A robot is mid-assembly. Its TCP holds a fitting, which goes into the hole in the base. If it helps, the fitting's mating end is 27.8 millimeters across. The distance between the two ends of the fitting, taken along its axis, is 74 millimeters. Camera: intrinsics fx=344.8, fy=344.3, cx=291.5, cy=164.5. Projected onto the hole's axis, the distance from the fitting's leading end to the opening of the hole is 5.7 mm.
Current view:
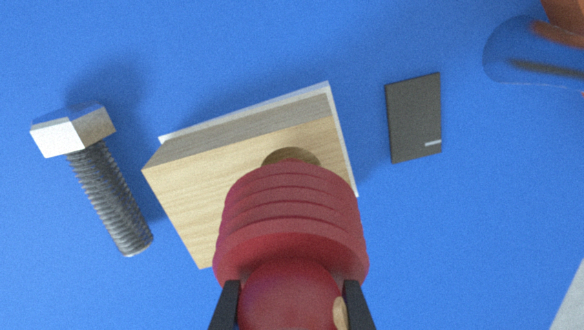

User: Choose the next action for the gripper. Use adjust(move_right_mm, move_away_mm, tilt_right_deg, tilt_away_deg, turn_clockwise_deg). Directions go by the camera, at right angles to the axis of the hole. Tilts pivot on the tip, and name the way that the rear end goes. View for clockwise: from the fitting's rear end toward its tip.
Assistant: adjust(0.1, 4.8, 0, -12, 0)
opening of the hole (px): (291, 175)
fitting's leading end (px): (291, 173)
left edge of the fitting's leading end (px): (271, 172)
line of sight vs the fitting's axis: 41°
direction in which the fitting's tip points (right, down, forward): [0.00, -0.64, 0.77]
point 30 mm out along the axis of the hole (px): (291, 214)
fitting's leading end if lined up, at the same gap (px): (291, 182)
